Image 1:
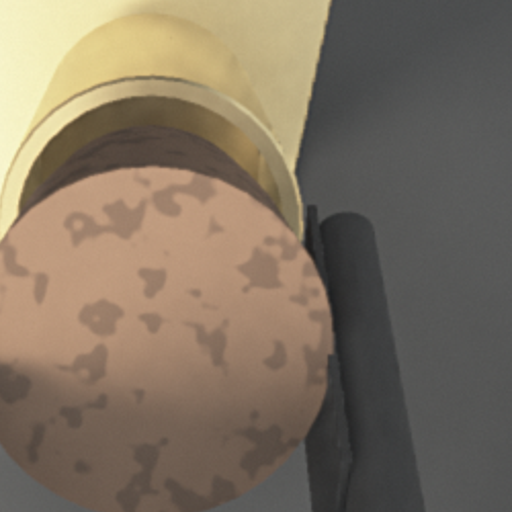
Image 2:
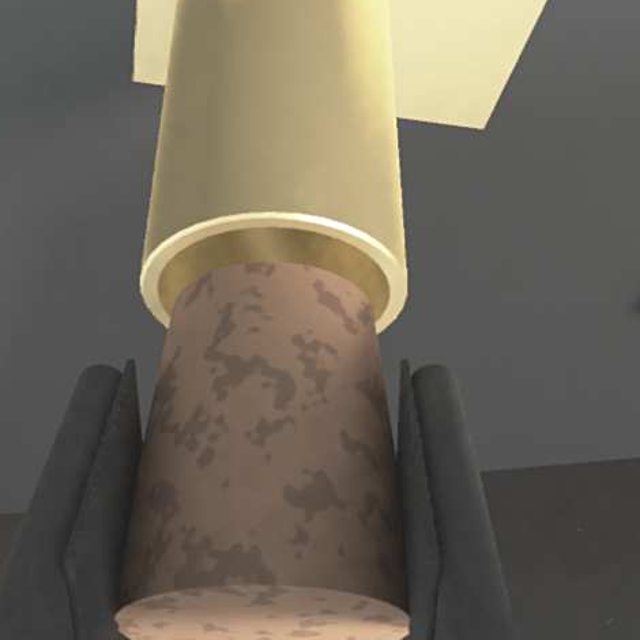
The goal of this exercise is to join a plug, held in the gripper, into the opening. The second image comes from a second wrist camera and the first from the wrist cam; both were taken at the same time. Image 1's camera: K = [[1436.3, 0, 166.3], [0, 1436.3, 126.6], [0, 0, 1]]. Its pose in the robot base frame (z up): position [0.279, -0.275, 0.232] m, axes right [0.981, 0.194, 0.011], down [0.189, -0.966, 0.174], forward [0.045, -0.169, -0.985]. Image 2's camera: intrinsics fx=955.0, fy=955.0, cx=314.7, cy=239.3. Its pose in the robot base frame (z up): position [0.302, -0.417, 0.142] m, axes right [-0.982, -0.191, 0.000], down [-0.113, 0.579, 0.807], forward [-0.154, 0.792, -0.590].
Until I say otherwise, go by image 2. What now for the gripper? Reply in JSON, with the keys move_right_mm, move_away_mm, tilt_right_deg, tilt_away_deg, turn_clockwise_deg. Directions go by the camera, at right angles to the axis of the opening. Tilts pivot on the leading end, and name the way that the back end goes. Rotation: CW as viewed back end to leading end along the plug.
{"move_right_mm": 0.0, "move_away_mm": 0.4, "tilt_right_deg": 0, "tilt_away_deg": -1, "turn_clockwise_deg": 0}
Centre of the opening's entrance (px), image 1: (150, 227)
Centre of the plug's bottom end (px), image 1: (150, 239)
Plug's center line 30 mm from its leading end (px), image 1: (150, 320)
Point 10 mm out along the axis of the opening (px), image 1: (150, 250)
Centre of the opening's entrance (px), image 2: (274, 296)
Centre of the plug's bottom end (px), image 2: (273, 318)
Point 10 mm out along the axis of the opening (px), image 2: (272, 364)
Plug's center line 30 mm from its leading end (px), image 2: (266, 555)
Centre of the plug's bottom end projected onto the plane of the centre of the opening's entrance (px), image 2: (274, 294)
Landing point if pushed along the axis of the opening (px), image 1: (150, 231)

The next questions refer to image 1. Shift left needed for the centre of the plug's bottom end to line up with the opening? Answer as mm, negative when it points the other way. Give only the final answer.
0.0

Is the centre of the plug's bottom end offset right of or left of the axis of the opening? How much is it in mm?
0.0 mm
